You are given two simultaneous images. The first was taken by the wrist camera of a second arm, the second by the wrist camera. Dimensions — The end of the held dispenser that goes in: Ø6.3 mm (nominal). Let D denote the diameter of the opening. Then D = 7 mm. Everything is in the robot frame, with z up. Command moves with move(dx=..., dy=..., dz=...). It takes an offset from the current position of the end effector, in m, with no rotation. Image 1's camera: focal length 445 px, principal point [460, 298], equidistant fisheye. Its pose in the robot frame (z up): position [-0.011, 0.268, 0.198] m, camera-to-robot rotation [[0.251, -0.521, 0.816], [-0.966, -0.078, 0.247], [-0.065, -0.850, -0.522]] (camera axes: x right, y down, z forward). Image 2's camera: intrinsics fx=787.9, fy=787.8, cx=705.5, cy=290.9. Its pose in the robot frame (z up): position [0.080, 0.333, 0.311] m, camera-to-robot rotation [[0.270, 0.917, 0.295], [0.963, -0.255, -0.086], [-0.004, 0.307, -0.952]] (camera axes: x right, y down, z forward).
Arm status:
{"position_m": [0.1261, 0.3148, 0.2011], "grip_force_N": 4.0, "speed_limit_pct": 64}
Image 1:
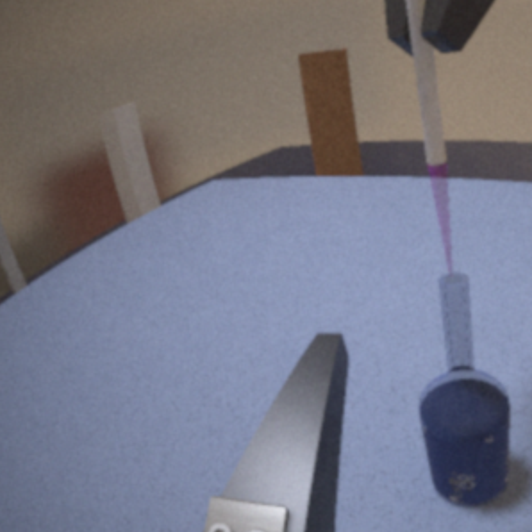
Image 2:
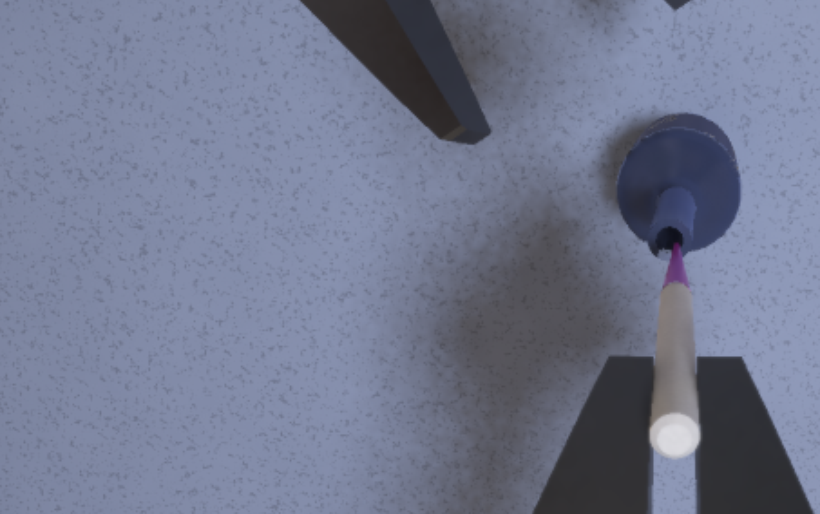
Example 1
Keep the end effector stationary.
move(dx=0.0000, dy=0.0000, dz=0.0000)
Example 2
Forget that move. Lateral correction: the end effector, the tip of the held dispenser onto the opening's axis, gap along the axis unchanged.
move(dx=-0.0017, dy=-0.0013, dz=0.0000)
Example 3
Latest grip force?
4.0 N
